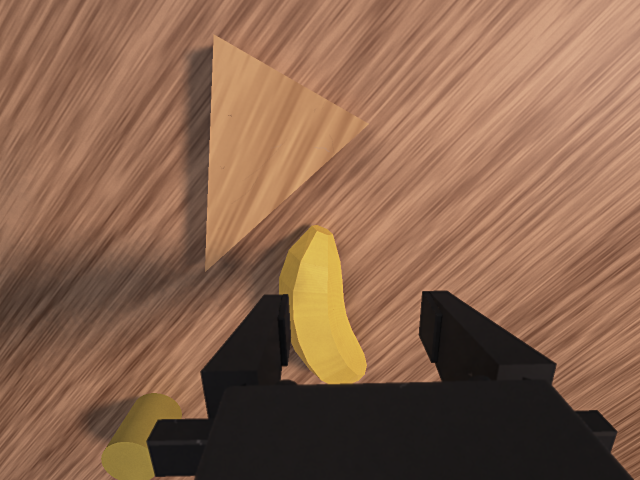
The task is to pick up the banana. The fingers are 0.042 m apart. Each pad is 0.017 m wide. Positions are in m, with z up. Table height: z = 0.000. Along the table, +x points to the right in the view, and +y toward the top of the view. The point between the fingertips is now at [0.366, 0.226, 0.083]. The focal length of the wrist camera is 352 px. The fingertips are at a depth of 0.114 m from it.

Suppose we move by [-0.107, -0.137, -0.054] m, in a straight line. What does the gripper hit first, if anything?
The cylinder

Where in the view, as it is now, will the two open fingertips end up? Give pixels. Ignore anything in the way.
[124, 468] and [194, 467]

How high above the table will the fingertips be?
0.029 m

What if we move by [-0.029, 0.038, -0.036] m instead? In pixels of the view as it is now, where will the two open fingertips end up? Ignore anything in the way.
[219, 179] and [328, 176]

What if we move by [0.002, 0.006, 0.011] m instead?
[291, 319] and [438, 316]

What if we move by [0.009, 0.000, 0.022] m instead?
[317, 360] and [475, 356]

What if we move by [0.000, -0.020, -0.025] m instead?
[296, 326] and [398, 324]

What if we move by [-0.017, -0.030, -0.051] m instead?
[265, 314] and [351, 312]

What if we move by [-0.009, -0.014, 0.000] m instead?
[264, 352] and [389, 349]

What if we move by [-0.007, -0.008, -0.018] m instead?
[274, 309] and [385, 307]

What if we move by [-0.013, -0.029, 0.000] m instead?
[255, 388] and [375, 385]
